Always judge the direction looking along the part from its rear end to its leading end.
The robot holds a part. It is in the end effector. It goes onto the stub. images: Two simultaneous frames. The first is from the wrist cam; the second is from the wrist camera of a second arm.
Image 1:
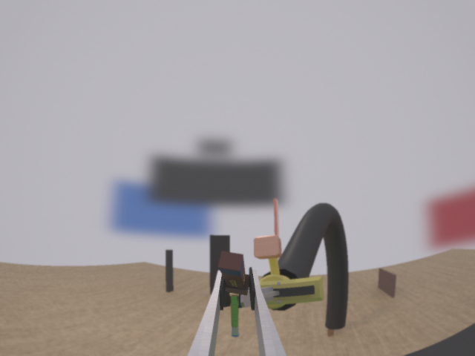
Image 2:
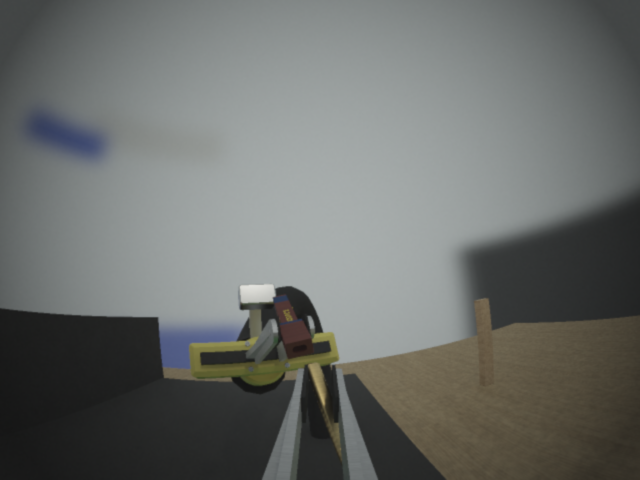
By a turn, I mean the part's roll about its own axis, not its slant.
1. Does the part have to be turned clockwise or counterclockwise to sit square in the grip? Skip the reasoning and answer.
counterclockwise
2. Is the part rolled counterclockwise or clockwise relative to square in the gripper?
clockwise
